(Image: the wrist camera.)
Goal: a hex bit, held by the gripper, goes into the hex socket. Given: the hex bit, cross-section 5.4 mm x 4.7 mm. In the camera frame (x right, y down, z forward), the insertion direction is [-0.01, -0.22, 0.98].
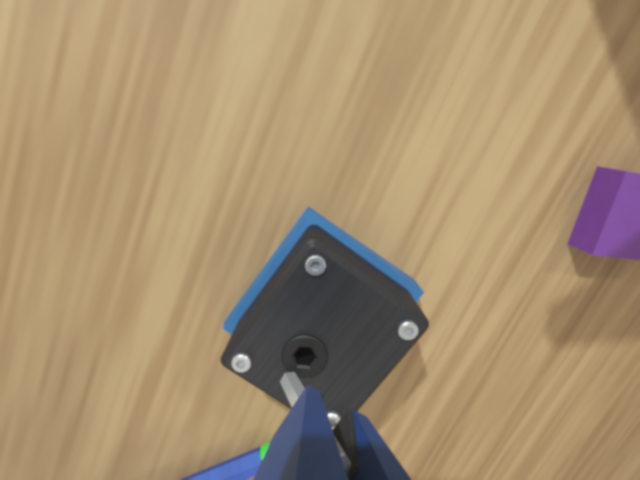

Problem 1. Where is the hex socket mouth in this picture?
(304,357)
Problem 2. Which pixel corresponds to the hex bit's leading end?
(289,380)
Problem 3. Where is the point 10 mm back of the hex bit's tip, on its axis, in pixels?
(297,394)
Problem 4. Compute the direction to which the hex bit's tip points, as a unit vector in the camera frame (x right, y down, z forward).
[-0.26, 0.01, 0.96]
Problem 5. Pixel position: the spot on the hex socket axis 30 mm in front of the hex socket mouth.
(299,433)
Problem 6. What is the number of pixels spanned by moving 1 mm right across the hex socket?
3.6
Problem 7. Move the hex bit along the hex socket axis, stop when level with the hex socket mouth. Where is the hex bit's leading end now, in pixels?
(290,375)
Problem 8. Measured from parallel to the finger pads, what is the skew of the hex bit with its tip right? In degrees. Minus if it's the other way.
-6
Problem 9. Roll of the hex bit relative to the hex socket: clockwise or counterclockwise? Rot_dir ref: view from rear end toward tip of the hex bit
Counterclockwise
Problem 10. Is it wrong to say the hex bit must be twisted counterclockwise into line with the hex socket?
Yes
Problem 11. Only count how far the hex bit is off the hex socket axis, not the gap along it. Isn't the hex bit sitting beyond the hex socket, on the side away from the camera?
Yes
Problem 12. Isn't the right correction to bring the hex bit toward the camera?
Yes
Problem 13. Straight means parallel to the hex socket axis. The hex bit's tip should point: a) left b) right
b
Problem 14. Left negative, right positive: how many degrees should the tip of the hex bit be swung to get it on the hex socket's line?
14°
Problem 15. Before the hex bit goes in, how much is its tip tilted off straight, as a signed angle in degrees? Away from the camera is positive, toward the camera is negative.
+14°
